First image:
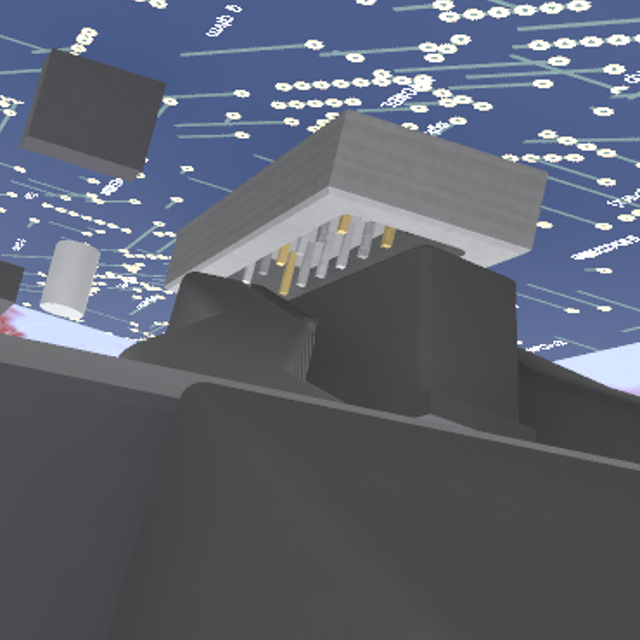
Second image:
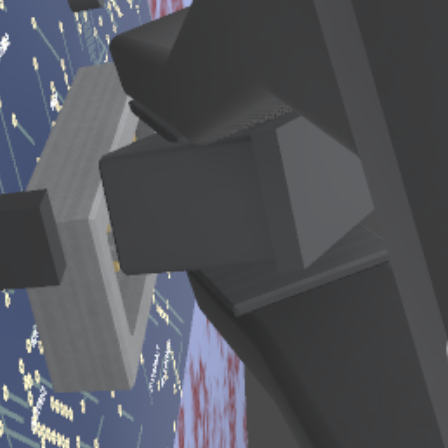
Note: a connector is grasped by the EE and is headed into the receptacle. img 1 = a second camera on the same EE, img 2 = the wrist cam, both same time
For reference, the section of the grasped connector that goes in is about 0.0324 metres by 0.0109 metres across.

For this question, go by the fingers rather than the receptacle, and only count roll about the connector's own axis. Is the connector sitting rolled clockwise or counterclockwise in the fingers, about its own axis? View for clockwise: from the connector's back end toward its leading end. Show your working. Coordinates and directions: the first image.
Across its leading end, its midline runs from (284, 300) to (372, 334)
Square in the fingers, that would run from (274, 306) to (383, 328)
So it's rolled about 17° clockwise
So: clockwise

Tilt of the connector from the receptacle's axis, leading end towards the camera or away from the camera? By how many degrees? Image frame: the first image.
away, 8 deg

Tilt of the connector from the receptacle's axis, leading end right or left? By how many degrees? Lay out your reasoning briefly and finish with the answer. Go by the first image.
Leading end at (328, 317)
10 mm back along its center line: (325, 415)
If it were straight, that would be at (304, 416)
The difference has a component of 19.3 px right
At about 11.47 px/mm, that's 19.3 / 11.47 = 1.7 mm
Its back end leans asin(1.7 / 10) = 10° that way, so its leading end points left
So: left, 10 deg

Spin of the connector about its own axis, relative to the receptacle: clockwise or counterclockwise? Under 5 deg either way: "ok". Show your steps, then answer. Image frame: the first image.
Across its leading end, its midline runs from (284, 300) to (372, 334)
Matched to the receptacle, that would run from (274, 306) to (383, 328)
So it's rolled about 17° clockwise
So: clockwise

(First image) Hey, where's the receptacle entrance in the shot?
(316, 275)

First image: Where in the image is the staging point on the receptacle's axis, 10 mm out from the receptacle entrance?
(292, 373)

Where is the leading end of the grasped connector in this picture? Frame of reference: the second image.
(174, 183)

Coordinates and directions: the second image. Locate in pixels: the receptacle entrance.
(140, 205)

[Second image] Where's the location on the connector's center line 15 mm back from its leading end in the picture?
(339, 162)

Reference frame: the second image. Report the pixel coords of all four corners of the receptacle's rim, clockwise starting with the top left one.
(146, 92), (166, 183), (132, 341), (105, 233)

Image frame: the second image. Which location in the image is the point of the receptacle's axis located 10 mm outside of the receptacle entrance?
(247, 193)

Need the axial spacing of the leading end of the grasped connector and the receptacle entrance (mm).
3.7 mm

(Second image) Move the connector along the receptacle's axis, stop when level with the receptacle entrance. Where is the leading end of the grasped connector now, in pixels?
(135, 187)

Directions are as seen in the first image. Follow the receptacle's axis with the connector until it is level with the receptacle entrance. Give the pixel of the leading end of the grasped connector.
(337, 280)
